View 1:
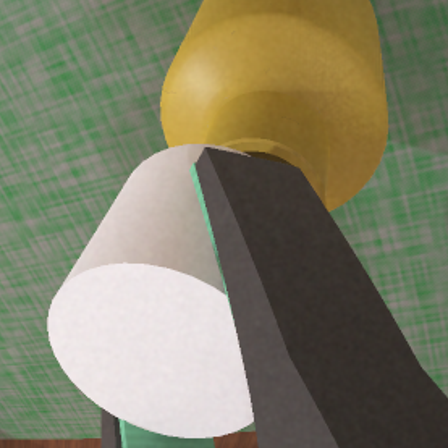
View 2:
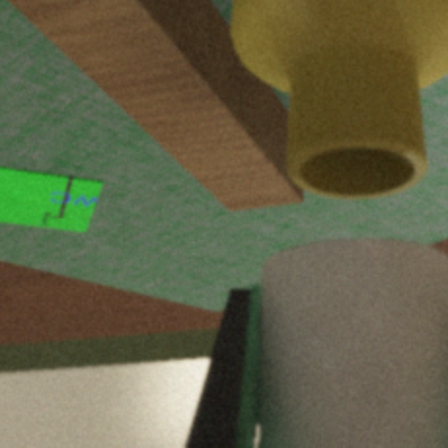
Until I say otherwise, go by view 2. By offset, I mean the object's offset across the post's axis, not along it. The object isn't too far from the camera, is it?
Yes, it is.
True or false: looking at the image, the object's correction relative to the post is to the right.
True
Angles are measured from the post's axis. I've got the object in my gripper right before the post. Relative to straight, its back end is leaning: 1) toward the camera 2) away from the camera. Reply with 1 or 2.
2
